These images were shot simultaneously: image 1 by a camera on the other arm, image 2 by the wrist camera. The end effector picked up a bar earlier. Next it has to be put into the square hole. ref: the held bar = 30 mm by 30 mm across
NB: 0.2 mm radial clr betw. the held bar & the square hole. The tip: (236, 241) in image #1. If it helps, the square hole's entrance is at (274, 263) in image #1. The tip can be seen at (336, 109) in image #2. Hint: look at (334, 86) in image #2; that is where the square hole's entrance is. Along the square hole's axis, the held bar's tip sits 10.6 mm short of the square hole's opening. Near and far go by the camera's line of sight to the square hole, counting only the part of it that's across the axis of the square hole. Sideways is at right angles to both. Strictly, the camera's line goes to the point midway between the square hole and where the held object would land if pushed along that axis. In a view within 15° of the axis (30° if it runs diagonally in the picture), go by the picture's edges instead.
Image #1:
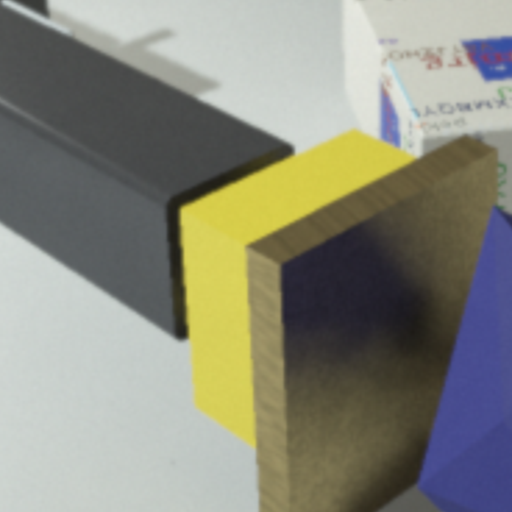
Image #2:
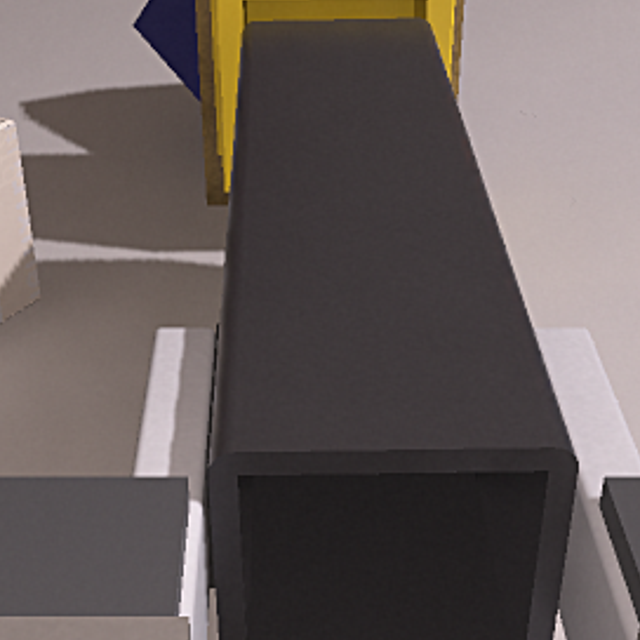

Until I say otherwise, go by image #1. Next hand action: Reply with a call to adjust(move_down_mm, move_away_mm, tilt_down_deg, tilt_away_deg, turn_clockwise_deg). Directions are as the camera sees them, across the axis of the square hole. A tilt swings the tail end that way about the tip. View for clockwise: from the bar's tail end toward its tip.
adjust(0.1, -0.1, 0, 0, 0)
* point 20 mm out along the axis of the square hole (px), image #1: (203, 222)
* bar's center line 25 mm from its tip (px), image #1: (152, 193)
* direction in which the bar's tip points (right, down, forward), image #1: [0.72, 0.26, -0.64]
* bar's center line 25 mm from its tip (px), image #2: (343, 175)
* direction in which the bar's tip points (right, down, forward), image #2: [0.00, -0.54, 0.84]
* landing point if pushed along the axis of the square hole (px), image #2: (333, 86)
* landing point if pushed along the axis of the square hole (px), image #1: (274, 263)
